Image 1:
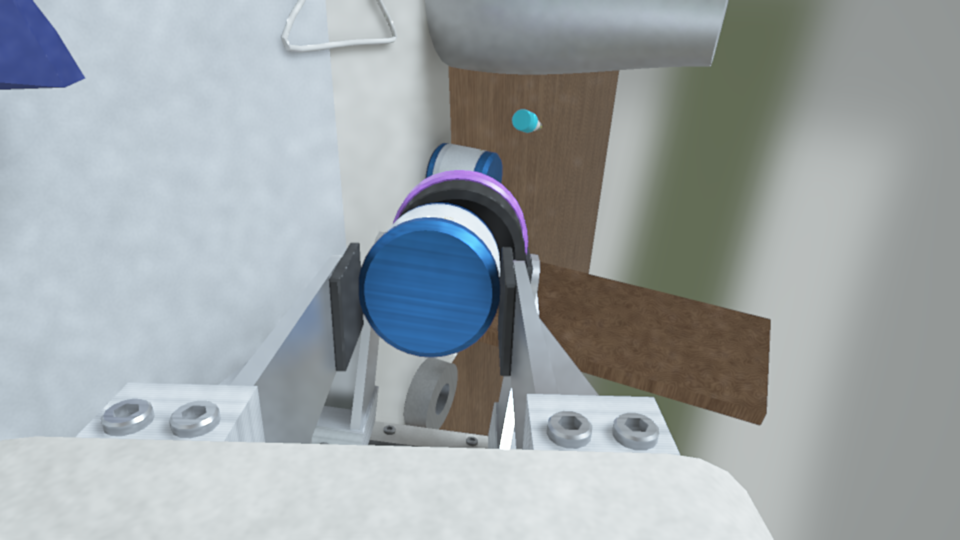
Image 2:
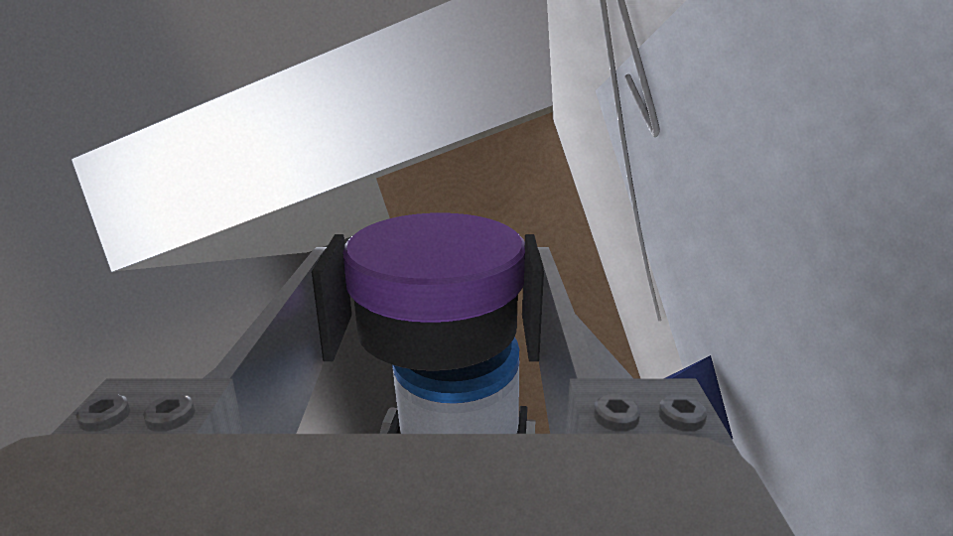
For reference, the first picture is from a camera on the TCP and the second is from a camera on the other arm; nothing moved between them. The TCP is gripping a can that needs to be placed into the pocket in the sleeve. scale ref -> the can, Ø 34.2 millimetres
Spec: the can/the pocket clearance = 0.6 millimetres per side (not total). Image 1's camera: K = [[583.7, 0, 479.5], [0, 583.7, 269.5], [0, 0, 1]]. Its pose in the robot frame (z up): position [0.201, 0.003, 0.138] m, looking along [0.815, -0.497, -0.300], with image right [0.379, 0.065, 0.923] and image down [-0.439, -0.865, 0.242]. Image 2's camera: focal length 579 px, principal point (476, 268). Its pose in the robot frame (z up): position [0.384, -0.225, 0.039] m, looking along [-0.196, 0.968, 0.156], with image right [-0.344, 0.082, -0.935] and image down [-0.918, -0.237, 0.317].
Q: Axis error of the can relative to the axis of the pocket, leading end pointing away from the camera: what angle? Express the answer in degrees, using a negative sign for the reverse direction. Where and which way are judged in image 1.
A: +5

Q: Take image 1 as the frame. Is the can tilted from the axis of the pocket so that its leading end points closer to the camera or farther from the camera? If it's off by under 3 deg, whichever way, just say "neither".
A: Farther

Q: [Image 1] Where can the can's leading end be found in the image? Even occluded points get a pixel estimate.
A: (440, 260)

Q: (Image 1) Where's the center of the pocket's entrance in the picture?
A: (457, 256)

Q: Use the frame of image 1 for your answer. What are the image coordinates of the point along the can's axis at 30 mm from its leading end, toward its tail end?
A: (430, 287)

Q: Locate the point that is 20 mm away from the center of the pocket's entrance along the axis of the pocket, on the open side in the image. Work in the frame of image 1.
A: (453, 278)

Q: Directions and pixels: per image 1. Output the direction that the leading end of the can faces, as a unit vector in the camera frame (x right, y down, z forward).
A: [0.02, -0.24, 0.97]

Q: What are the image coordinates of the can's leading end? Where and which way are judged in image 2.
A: (455, 344)

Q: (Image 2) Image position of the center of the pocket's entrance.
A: (437, 326)

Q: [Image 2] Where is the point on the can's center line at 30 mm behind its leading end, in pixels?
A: (459, 426)

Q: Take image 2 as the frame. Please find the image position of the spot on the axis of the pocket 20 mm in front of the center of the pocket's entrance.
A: (439, 388)

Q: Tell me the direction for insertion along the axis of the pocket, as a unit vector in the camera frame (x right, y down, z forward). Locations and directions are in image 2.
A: [0.00, -0.91, -0.41]

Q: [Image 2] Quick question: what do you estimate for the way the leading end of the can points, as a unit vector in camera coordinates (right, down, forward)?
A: [-0.02, -0.87, -0.49]

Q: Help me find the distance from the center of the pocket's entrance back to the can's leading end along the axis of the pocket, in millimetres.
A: 5.5 mm

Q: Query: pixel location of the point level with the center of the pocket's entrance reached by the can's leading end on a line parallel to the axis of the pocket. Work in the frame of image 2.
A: (455, 326)

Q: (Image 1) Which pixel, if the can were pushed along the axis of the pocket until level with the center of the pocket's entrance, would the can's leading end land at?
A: (442, 254)
